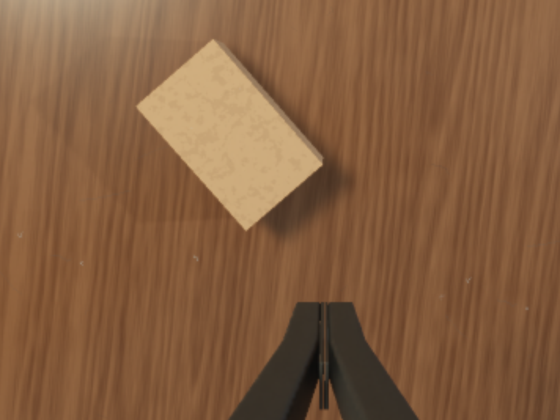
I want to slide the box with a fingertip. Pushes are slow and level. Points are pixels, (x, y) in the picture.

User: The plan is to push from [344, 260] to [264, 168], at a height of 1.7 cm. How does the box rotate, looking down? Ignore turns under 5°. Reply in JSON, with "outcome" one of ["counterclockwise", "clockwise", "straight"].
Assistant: {"outcome": "straight"}
